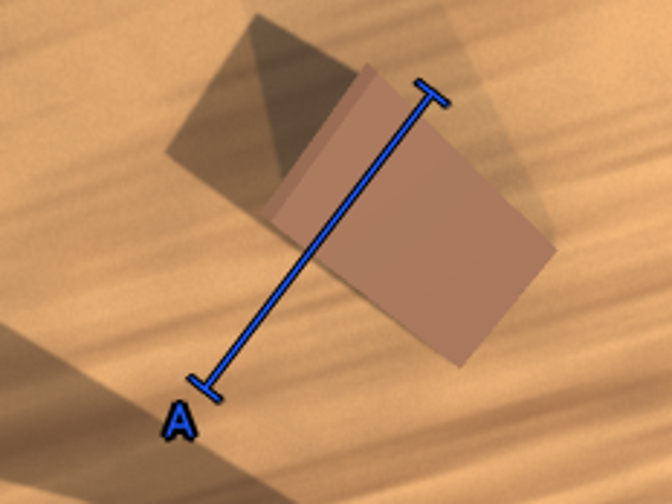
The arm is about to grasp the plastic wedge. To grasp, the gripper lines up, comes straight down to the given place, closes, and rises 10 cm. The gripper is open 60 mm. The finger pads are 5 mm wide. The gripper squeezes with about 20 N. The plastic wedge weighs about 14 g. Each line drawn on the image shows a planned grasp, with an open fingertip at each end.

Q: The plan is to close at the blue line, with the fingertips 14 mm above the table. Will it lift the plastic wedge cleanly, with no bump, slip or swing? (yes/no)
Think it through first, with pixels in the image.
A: Open fingertips: (204, 389) and (432, 93)
Way in: clear.
The fingers overlap it by 12 mm from their tips.
Width at the pads: 26 mm
Once gripped, the pads press on it about 10° from head-on.
Weight: about 14 g
Center of mass: (396, 210), 6 mm horizontally from the middle of where it's gripped
The pads can hold that.
Answer: yes
